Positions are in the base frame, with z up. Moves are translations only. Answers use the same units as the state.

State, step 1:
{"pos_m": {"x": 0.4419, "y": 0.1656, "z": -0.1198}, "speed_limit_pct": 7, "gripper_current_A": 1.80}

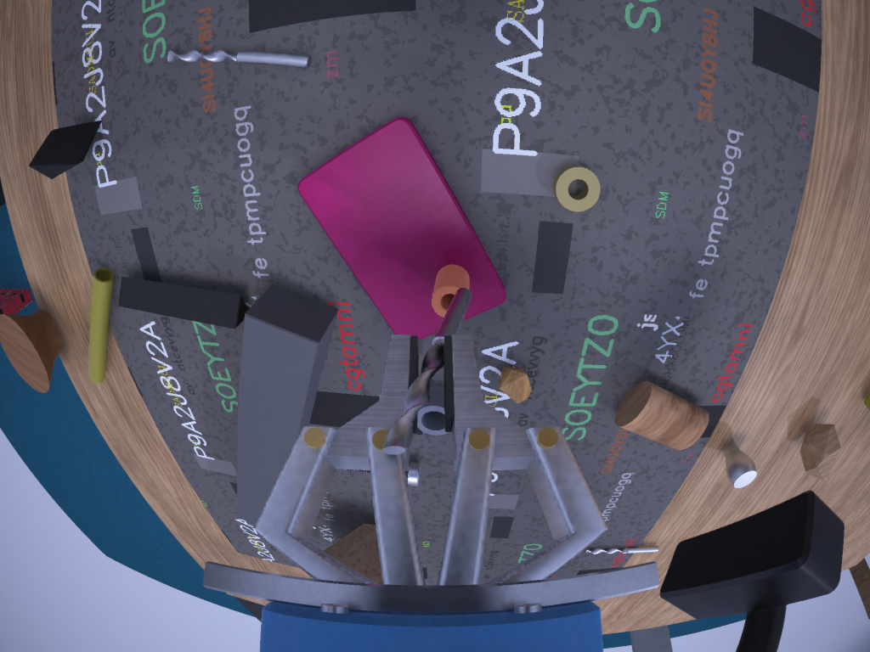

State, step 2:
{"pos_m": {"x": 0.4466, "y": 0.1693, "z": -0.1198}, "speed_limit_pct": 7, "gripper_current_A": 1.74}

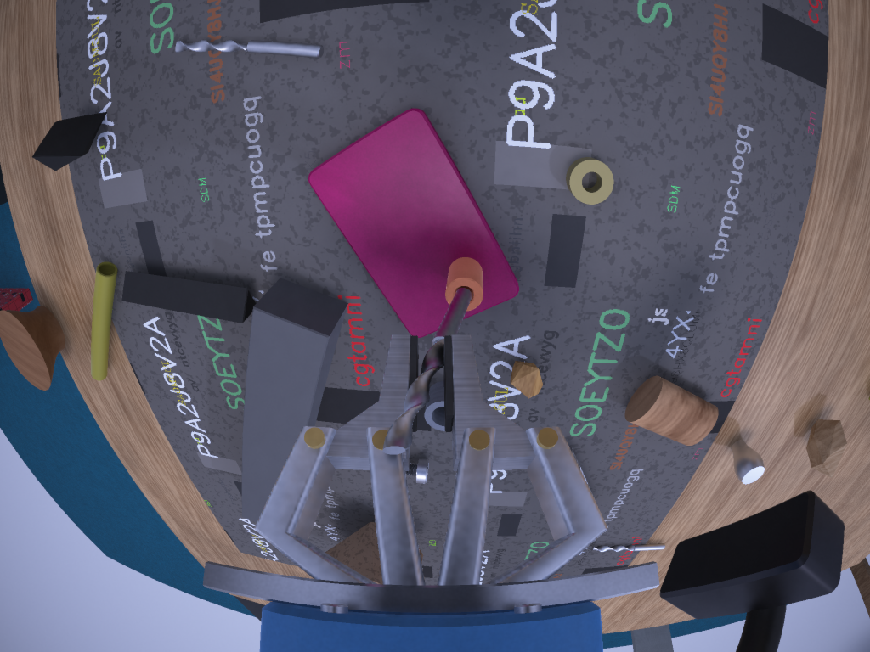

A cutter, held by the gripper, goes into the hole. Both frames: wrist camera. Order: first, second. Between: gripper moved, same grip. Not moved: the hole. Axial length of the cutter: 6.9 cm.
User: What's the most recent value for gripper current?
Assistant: 1.74 A

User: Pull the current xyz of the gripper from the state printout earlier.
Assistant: {"x": 0.4466, "y": 0.1693, "z": -0.1198}

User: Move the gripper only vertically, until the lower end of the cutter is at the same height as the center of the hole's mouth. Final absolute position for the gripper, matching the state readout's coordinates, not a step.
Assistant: {"x": 0.4466, "y": 0.1693, "z": -0.1268}
